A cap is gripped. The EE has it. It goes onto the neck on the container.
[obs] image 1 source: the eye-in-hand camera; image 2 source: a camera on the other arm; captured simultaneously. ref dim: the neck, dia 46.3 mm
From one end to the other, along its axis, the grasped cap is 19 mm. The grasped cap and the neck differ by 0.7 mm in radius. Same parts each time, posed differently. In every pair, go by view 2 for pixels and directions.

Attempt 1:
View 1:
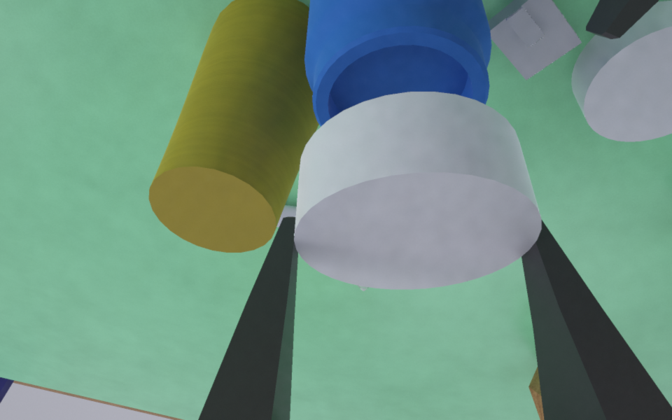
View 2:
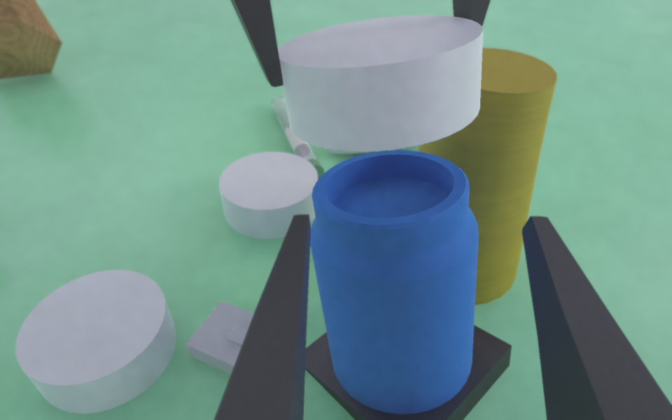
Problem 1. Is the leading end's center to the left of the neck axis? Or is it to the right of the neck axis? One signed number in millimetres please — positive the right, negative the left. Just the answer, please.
0
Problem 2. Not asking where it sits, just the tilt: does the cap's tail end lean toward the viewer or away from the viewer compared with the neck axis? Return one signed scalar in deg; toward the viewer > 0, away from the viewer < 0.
0
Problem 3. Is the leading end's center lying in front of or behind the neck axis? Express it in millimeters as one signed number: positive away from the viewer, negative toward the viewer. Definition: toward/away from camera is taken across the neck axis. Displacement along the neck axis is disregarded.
0
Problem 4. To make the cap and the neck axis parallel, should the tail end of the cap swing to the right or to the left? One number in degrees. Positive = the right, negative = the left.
0
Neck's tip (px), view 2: (388, 182)

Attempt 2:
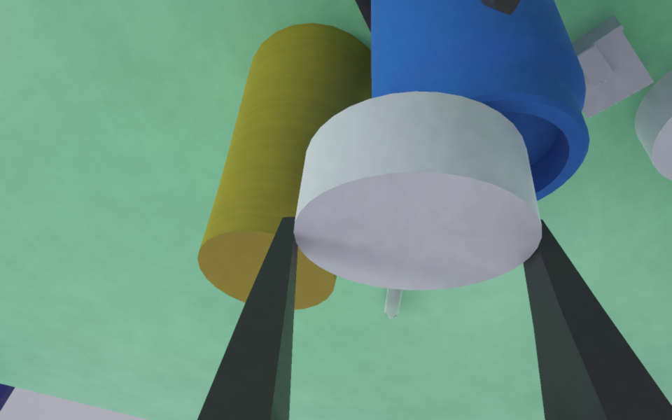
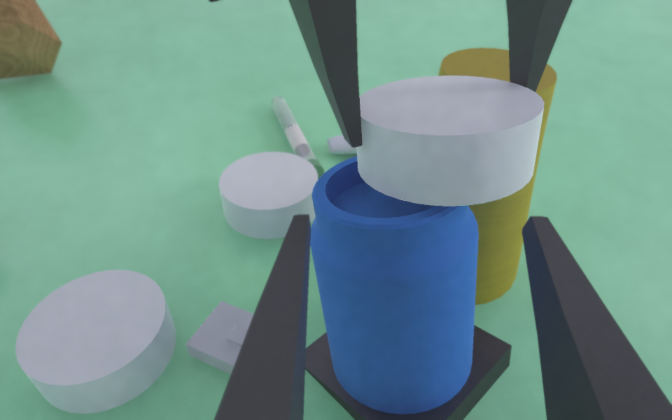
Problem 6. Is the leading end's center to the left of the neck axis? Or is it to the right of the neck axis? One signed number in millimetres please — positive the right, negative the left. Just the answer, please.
16
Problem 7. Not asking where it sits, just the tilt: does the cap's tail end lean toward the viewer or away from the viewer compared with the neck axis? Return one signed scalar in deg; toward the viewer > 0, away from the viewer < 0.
-1
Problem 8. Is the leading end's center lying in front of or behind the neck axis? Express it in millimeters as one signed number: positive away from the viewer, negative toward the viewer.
6
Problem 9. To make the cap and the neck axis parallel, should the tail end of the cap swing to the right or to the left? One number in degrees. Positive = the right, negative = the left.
-3
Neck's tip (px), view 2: (388, 182)

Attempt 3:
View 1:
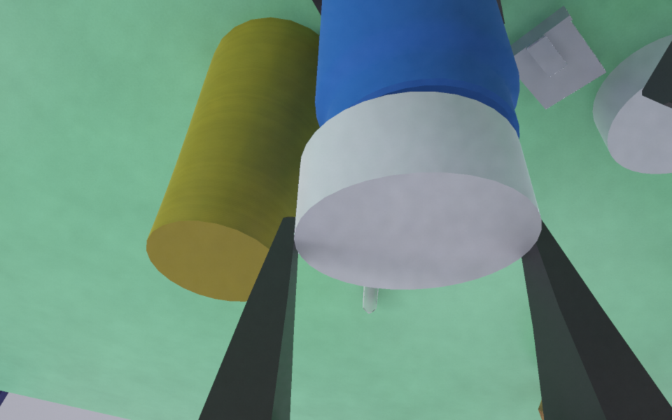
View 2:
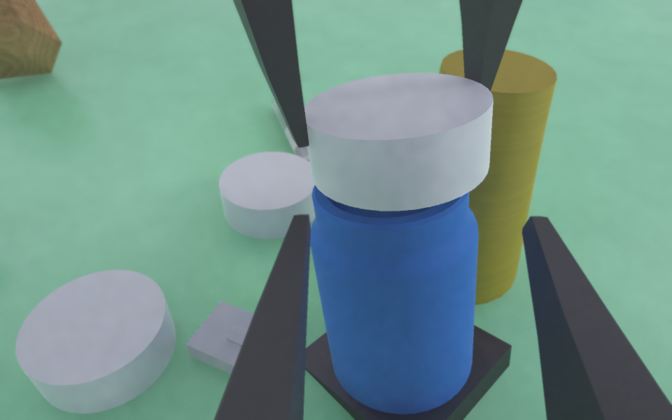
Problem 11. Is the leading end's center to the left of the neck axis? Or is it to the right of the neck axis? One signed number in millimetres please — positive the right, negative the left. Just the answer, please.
3
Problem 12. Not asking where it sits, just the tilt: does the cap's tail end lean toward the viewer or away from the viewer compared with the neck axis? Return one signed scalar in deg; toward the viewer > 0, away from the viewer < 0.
0
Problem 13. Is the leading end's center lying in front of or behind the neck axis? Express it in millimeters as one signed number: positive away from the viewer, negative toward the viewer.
1
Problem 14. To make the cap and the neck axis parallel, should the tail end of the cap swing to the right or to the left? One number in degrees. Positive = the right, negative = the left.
0
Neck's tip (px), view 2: (388, 182)

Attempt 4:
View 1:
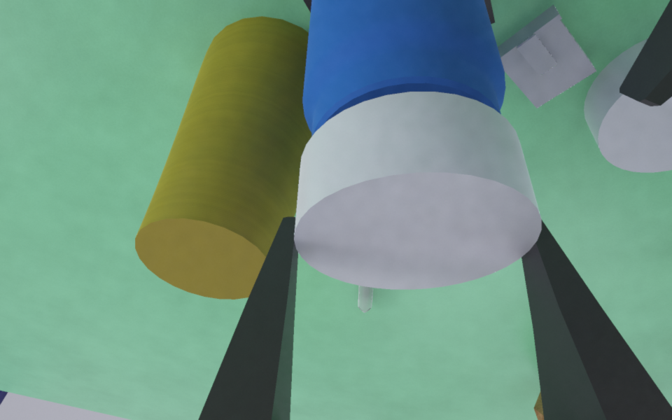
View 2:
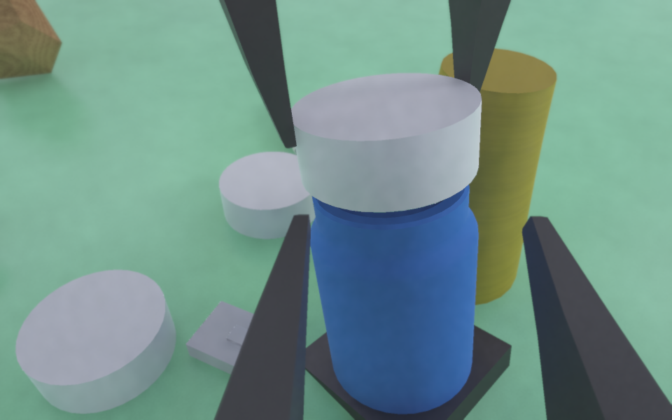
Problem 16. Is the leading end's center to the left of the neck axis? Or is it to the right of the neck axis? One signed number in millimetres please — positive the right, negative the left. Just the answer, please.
0
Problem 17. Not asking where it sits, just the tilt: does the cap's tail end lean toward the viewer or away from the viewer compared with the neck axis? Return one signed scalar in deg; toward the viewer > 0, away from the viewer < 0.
0
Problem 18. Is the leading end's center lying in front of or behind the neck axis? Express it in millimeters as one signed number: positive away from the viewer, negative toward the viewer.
0
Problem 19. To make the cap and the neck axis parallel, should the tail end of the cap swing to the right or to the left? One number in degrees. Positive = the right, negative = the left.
0
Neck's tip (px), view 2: (388, 182)
